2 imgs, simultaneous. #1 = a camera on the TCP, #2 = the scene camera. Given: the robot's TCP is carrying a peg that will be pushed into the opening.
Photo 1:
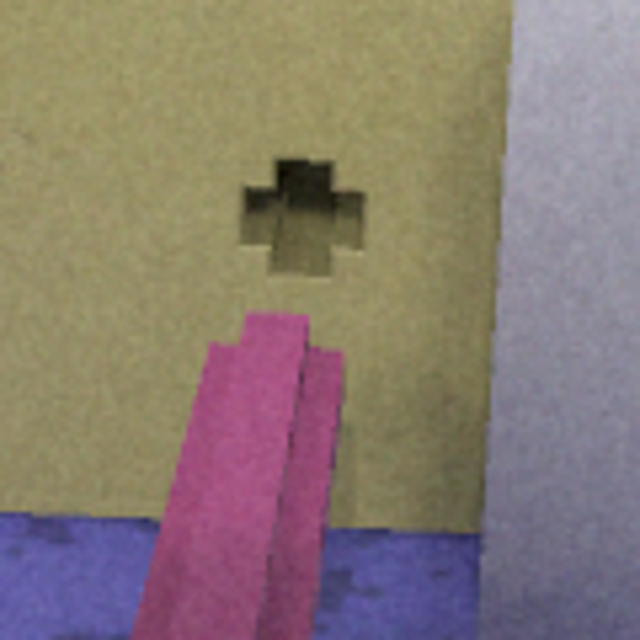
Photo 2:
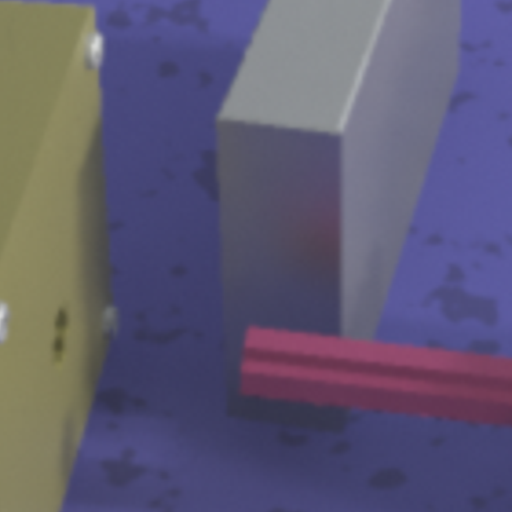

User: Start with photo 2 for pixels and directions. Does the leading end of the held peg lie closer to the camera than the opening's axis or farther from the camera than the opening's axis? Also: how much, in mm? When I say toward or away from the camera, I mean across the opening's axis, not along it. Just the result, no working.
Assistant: Farther, 1.2 mm
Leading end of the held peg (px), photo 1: (276, 374)
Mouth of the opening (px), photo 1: (302, 220)
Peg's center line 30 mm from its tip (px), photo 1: (230, 610)
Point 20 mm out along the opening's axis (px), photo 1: (283, 314)
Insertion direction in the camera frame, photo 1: [-0.01, -0.29, 0.96]
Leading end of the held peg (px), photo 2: (245, 360)
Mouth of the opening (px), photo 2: (61, 337)
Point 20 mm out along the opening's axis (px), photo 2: (199, 348)
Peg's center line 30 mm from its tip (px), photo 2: (455, 385)
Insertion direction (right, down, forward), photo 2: [-0.99, -0.06, 0.10]
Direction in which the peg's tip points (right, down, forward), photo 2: [-0.99, -0.10, 0.08]
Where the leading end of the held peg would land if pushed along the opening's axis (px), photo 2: (61, 346)
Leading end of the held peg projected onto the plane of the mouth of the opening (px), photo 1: (302, 240)
